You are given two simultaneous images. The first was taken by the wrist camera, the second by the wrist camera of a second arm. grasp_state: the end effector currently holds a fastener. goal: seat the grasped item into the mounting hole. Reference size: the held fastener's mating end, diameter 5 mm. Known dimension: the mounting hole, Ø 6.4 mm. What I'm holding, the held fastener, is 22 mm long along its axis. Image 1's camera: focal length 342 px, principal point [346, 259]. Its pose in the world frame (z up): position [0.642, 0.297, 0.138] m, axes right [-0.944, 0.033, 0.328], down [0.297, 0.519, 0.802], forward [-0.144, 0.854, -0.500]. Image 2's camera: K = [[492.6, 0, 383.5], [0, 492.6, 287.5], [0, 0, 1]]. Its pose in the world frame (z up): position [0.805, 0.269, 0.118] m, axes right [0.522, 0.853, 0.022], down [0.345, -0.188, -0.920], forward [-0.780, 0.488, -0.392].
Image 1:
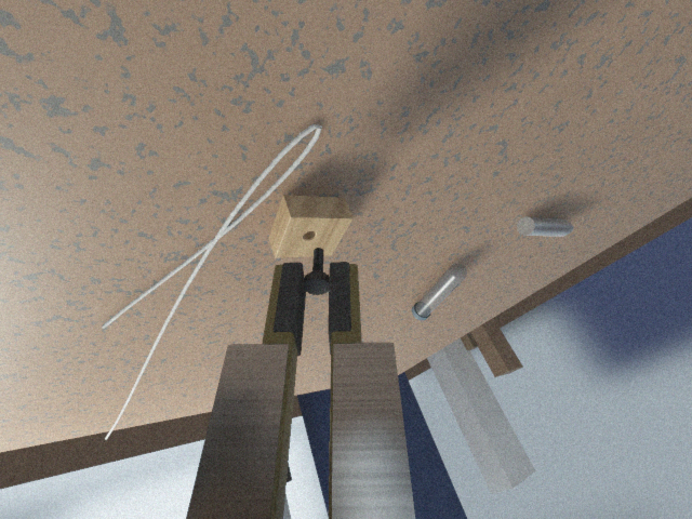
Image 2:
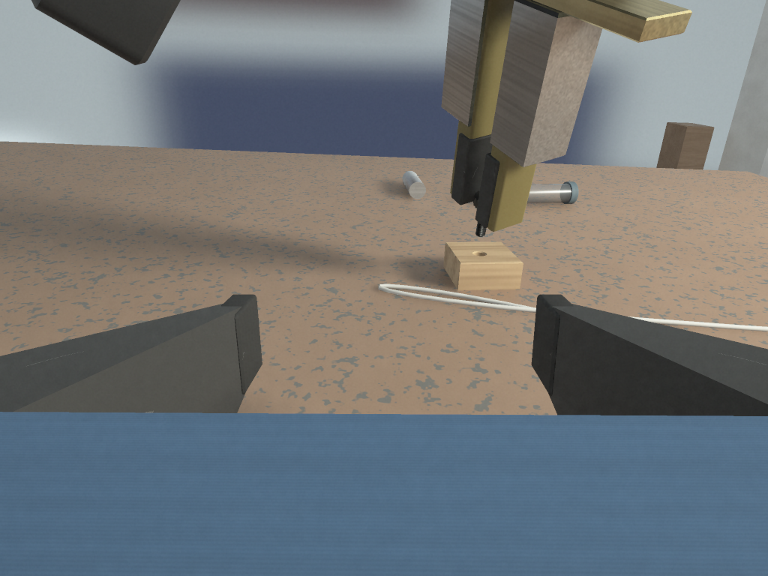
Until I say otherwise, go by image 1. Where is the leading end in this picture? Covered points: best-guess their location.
[318, 250]
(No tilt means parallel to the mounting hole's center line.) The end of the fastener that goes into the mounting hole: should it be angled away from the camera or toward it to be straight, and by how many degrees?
Toward the camera, 14°
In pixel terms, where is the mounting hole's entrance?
[309, 235]
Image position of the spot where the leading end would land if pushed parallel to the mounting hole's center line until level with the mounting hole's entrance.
[313, 235]
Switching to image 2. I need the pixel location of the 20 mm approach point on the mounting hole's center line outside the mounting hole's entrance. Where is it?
[483, 214]
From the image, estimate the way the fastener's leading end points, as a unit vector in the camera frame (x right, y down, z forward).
[-0.01, 0.72, 0.70]
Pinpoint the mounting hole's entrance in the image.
[479, 253]
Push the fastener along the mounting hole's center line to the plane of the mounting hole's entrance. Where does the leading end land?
[478, 252]
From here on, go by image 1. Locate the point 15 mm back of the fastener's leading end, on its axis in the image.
[317, 274]
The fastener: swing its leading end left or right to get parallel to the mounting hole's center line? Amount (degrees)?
16° left
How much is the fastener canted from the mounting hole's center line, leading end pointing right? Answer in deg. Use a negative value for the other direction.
+16
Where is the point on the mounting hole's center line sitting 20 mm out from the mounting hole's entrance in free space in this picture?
[321, 268]
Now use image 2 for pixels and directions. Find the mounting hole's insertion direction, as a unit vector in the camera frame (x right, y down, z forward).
[-0.02, 0.92, 0.39]
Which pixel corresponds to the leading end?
[480, 234]
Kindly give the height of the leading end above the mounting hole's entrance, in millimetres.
9.6
